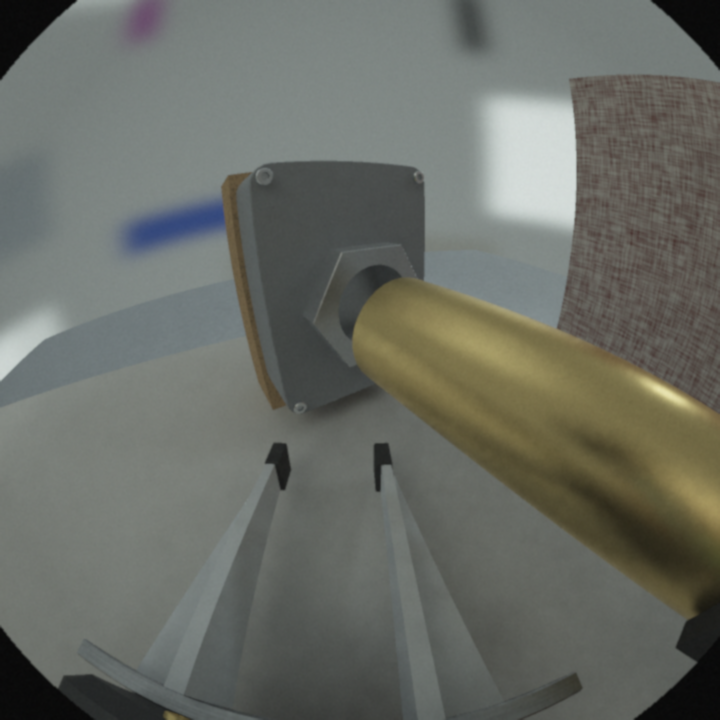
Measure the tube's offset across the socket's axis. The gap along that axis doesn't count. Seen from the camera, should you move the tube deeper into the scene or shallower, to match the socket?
Deeper

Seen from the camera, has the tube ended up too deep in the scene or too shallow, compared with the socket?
Too shallow

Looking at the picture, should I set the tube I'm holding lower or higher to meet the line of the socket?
higher

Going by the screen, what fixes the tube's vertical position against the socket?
Bring it higher

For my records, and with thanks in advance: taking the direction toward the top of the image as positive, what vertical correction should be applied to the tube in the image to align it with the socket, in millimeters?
+4.5 mm
